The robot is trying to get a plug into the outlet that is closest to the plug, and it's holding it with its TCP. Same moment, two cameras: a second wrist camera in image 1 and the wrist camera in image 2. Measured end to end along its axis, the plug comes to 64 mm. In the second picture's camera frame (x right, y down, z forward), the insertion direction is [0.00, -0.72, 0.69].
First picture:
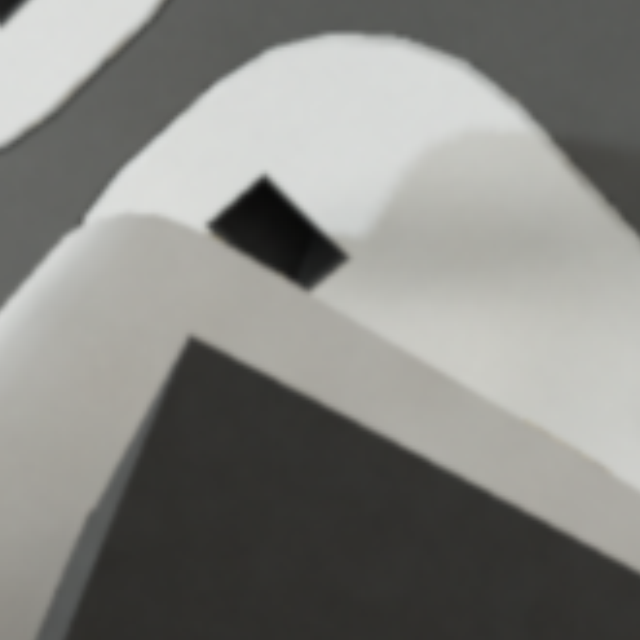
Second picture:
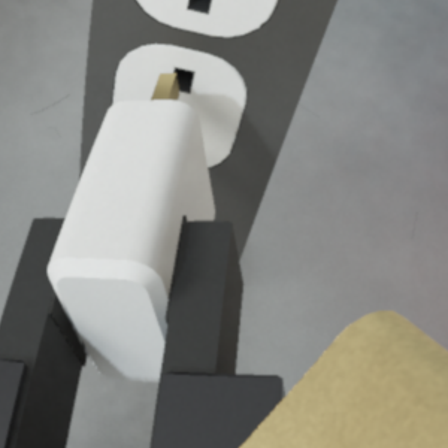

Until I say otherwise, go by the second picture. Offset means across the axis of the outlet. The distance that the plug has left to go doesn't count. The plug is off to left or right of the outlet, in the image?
Right
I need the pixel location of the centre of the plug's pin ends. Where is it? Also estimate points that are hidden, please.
[176, 119]
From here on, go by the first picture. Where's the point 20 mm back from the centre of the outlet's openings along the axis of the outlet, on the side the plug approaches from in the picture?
[366, 544]
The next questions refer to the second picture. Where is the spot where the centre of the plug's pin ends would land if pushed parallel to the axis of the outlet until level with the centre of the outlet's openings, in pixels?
[178, 111]
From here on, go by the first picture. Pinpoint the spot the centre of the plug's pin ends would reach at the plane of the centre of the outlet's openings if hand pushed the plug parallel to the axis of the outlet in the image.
[400, 349]
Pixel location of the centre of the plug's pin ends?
[395, 372]
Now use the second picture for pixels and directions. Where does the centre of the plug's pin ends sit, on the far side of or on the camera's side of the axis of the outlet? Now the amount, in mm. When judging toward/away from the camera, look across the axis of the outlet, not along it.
1 mm to the camera's side
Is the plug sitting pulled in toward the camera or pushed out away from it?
Pulled in toward the camera, 1 mm.
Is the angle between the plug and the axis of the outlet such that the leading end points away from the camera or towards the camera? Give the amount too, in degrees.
4.4° away
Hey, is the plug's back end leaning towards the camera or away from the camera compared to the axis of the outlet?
towards
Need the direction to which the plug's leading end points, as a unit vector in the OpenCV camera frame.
[0.00, -0.66, 0.75]
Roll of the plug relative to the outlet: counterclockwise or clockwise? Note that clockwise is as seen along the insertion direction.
counterclockwise
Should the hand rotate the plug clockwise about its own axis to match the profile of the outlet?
yes
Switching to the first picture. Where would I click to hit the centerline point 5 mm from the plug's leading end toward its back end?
[380, 409]
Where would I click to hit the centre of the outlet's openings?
[401, 364]
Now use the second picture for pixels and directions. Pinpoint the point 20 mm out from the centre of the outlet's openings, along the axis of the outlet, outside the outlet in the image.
[161, 171]
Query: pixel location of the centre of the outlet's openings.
[175, 112]
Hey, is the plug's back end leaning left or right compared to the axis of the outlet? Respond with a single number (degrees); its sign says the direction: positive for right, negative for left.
-1.8
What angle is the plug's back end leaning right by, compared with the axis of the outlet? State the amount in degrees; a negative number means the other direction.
-1.8
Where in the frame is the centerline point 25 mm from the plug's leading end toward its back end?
[157, 189]
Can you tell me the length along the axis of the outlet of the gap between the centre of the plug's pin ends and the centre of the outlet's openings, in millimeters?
3
